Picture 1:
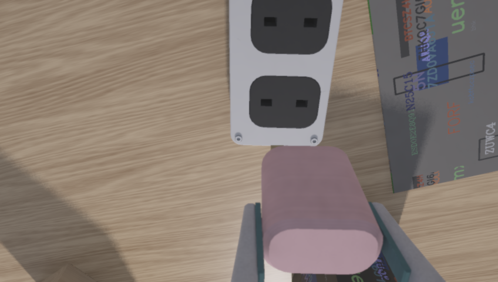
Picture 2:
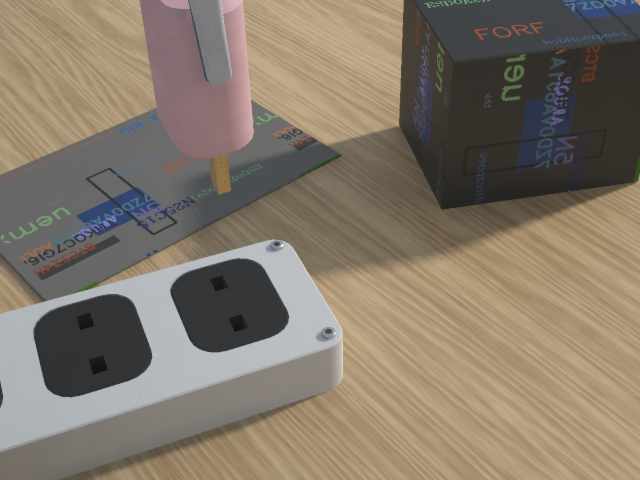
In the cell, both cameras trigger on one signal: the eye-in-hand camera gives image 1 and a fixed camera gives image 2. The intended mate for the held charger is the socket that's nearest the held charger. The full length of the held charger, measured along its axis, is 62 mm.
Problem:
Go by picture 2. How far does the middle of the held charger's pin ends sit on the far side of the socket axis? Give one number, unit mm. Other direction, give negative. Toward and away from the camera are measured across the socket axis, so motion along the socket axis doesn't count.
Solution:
4.1
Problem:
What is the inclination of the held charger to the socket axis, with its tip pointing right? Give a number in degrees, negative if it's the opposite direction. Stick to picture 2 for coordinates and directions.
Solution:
0
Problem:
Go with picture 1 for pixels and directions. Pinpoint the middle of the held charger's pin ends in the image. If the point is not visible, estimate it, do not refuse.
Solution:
(300, 148)
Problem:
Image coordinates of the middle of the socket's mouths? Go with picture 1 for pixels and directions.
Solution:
(284, 103)
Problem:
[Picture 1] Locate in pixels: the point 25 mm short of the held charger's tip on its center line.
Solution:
(306, 180)
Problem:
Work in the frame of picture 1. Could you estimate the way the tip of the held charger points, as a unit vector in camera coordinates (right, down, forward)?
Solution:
[0.03, -0.49, 0.87]
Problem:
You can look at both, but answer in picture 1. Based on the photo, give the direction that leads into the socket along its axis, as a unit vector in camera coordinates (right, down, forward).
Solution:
[0.03, -0.49, 0.87]
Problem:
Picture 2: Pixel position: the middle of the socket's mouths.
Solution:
(228, 302)
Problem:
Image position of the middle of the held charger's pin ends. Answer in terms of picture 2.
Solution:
(210, 169)
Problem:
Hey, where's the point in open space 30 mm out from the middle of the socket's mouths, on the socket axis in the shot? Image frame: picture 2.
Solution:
(220, 236)
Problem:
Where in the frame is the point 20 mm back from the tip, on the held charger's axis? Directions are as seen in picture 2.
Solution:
(203, 115)
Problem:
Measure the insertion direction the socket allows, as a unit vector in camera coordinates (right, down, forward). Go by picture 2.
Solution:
[0.02, 0.77, 0.64]
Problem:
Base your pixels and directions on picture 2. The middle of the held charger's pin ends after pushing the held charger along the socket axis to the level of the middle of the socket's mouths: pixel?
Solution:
(225, 295)
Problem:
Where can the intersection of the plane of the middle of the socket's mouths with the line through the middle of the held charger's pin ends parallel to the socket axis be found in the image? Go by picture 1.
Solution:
(290, 103)
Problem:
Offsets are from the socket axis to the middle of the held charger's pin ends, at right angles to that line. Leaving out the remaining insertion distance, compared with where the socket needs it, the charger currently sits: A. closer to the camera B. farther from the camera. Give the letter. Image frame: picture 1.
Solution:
B
